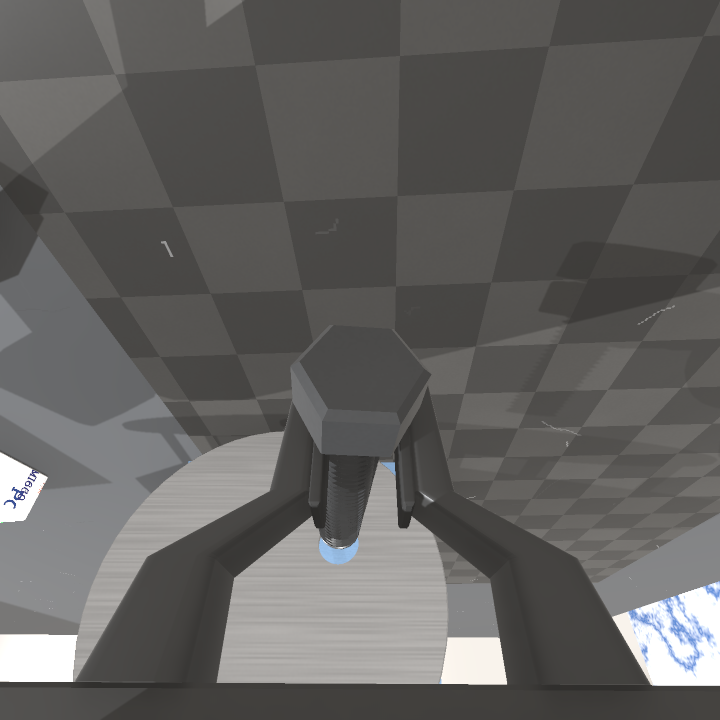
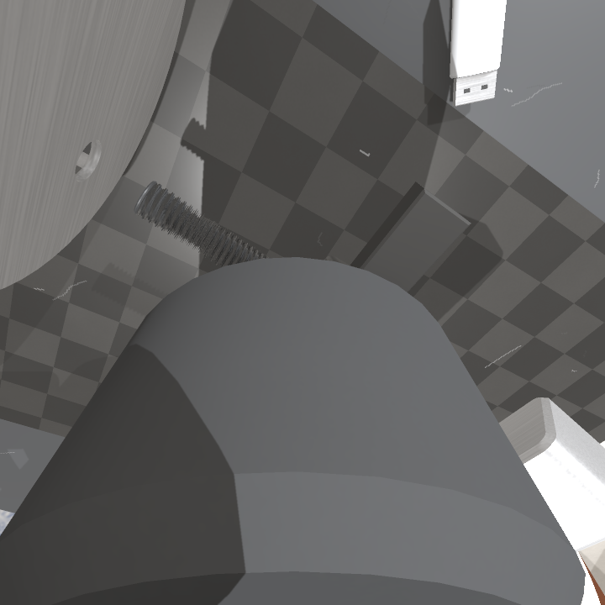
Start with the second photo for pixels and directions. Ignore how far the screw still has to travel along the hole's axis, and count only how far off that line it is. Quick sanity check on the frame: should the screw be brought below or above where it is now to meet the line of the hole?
Above

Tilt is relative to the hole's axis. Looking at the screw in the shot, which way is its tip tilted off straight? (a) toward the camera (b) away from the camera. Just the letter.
a

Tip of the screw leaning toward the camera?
Yes

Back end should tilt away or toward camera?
toward

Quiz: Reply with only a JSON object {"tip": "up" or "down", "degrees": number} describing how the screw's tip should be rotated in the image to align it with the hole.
{"tip": "down", "degrees": 5}

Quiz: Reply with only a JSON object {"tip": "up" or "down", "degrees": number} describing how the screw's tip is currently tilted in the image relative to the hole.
{"tip": "up", "degrees": 5}

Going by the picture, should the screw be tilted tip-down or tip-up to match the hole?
tip-down
